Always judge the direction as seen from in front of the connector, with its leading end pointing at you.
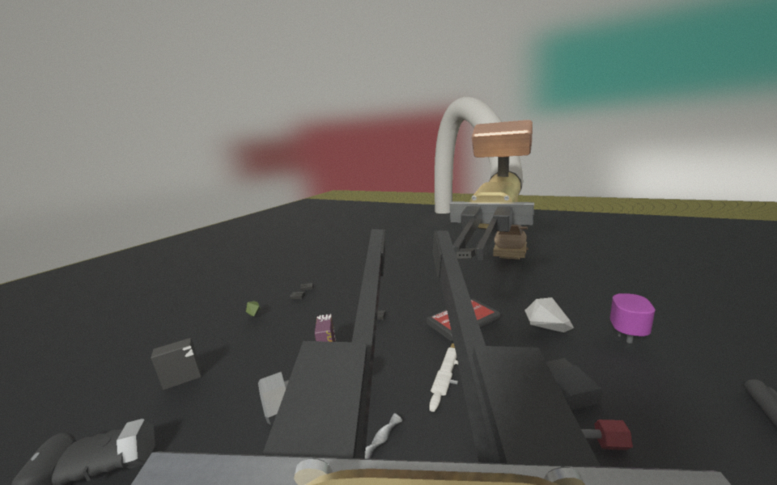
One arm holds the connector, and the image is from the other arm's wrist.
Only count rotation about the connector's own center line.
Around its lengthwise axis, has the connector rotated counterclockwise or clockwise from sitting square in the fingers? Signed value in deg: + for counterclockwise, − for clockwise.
6
